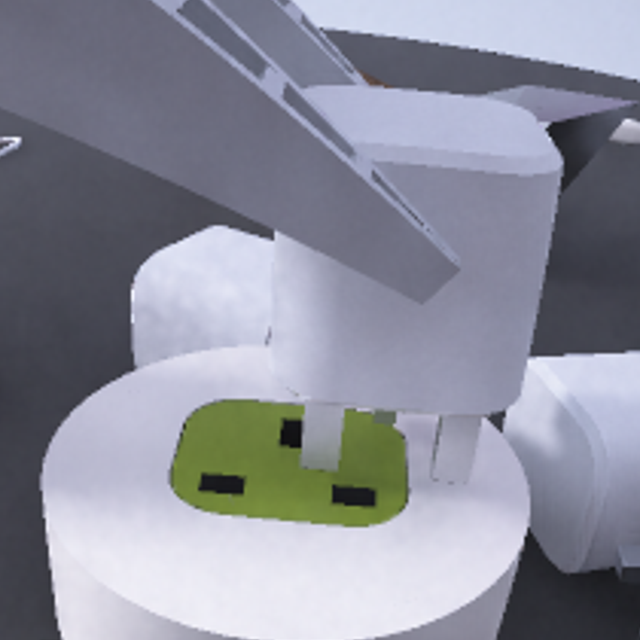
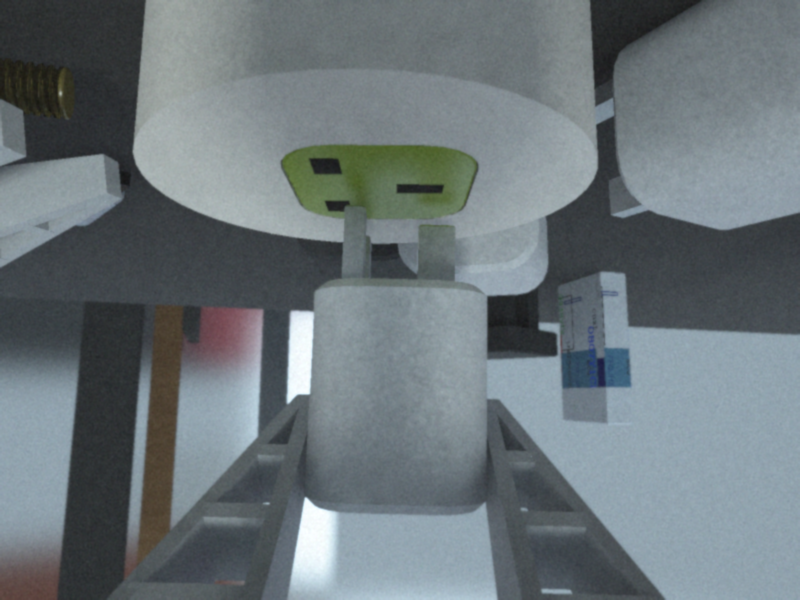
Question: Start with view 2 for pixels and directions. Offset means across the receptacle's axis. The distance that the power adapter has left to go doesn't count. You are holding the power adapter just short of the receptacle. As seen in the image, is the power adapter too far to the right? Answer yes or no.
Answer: Yes
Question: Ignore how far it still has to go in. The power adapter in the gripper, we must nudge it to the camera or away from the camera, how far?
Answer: To the camera, 15.7 mm.
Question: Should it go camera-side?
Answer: Yes.
